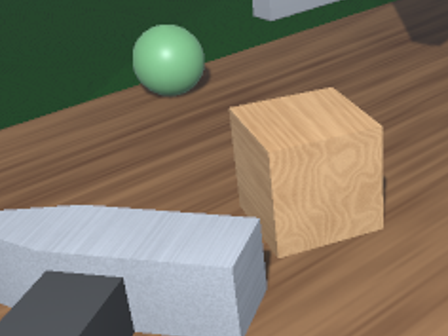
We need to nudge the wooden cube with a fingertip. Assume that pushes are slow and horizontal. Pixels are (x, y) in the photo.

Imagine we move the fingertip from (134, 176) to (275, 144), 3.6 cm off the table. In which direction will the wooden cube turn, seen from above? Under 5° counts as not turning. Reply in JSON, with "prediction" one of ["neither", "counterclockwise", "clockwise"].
{"prediction": "neither"}
